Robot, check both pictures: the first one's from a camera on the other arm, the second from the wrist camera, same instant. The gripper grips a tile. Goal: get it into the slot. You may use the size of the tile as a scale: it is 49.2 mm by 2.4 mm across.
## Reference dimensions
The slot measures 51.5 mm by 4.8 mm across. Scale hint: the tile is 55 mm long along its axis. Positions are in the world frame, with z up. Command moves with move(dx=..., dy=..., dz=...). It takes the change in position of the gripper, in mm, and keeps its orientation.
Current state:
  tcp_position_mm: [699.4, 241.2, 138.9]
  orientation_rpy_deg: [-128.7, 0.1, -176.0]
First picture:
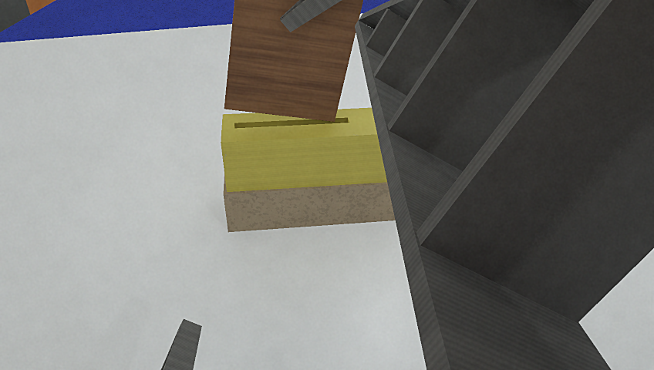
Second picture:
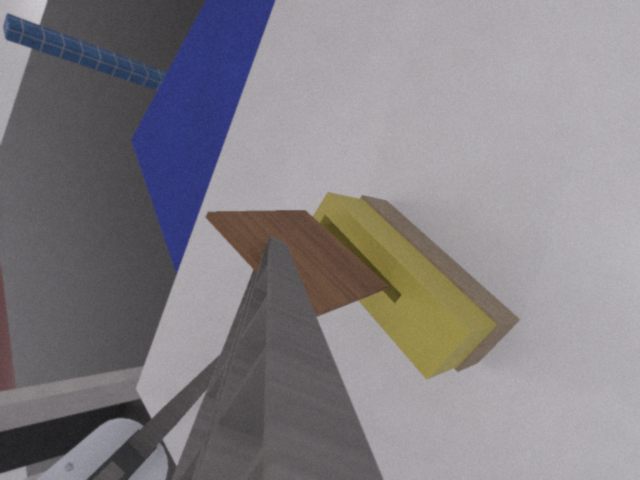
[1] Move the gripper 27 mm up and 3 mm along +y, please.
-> move(dx=0.0, dy=3.0, dz=27.0)
